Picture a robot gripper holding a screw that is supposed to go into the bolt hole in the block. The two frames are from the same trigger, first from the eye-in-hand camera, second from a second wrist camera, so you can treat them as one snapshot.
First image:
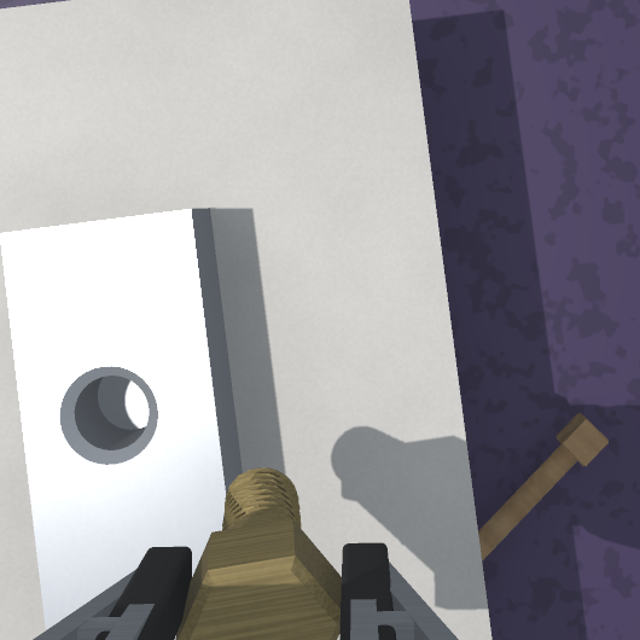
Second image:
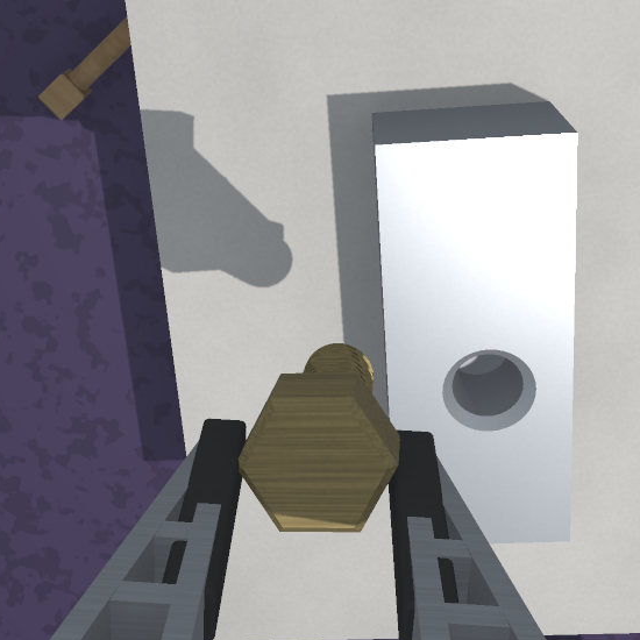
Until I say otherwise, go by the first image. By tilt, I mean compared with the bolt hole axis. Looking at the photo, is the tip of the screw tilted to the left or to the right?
To the left.

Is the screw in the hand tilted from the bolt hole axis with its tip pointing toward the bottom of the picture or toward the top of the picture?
Up

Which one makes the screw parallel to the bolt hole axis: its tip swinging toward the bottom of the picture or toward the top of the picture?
Down

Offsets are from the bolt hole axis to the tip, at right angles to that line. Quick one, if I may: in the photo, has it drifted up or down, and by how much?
Down, 10.2 mm

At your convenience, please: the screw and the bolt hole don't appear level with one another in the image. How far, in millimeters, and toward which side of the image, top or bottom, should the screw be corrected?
Toward the top, 10.2 mm

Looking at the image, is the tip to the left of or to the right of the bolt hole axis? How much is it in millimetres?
Right, 28.5 mm

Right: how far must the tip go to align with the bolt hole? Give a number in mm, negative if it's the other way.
-28.5
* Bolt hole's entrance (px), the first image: (109, 415)
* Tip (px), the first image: (261, 501)
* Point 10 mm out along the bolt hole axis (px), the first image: (94, 428)
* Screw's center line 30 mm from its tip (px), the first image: (261, 608)
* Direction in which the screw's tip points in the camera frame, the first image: [-0.11, -0.13, 0.98]
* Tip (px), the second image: (339, 375)
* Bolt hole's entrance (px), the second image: (489, 391)
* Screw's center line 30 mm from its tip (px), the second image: (319, 449)
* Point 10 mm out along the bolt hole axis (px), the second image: (497, 420)
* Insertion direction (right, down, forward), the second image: [0.05, -0.33, 0.94]
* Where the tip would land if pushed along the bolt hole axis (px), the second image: (339, 331)
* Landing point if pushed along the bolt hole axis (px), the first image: (270, 472)

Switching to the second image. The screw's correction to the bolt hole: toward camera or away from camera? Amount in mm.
Away from camera, 16.0 mm.

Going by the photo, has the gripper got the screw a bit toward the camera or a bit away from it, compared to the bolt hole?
A bit toward the camera, 16.0 mm.
